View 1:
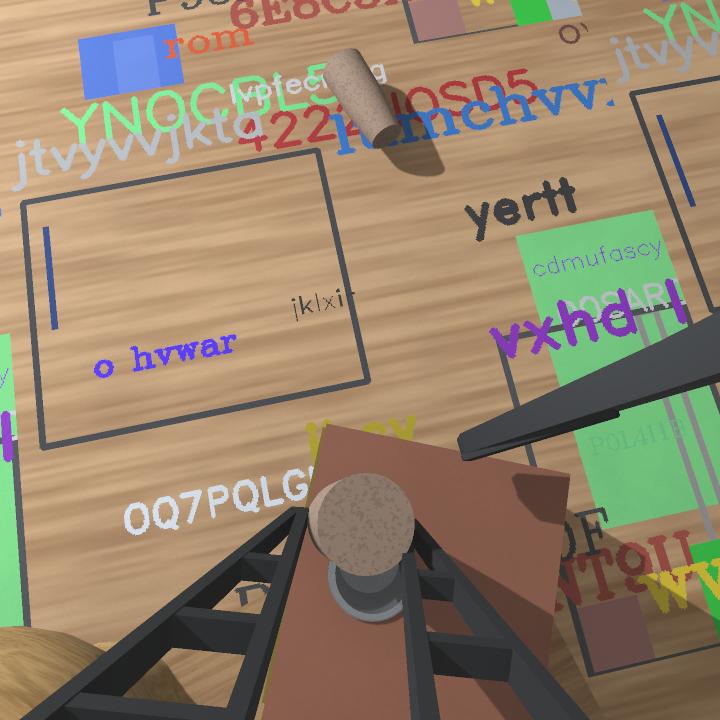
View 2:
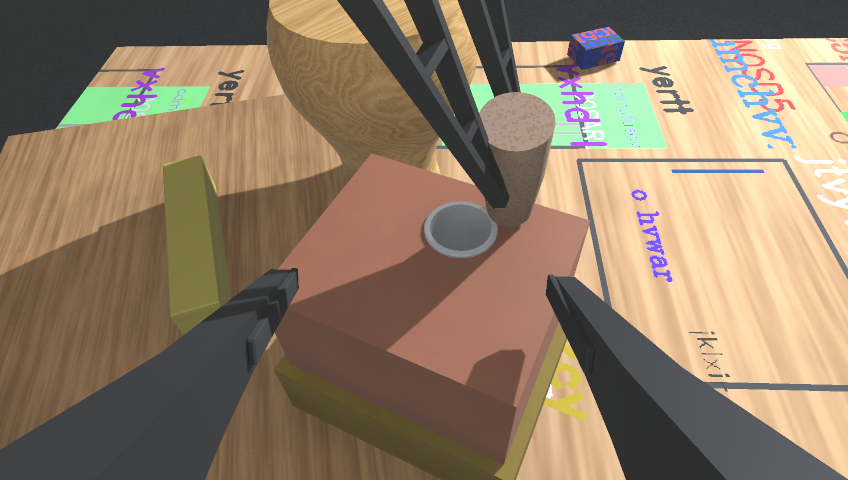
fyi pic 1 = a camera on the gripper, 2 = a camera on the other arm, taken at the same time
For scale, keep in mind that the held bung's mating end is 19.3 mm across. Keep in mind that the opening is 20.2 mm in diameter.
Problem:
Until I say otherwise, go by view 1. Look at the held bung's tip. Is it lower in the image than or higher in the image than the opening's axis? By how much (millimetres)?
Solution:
14.2 mm higher

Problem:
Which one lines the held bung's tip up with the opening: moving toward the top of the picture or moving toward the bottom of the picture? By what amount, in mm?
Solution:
14.2 mm down

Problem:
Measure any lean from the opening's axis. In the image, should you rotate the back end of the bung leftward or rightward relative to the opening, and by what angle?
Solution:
Leftward, 11°

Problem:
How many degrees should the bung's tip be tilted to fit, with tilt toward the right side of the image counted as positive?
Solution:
11°

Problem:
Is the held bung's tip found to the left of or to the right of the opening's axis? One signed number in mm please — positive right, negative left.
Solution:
-10.5
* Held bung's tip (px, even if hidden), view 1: (333, 519)
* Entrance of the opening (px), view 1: (372, 573)
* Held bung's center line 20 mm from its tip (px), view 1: (347, 521)
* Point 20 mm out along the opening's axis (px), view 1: (375, 582)
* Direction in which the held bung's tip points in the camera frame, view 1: [-0.20, 0.23, 0.95]
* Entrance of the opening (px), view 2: (460, 226)
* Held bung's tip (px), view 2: (509, 207)
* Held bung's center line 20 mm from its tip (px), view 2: (512, 171)
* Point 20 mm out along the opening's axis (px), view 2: (461, 182)
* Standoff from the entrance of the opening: 1.6 mm
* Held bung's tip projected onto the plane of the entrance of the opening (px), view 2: (508, 210)
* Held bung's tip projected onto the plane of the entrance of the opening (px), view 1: (334, 519)
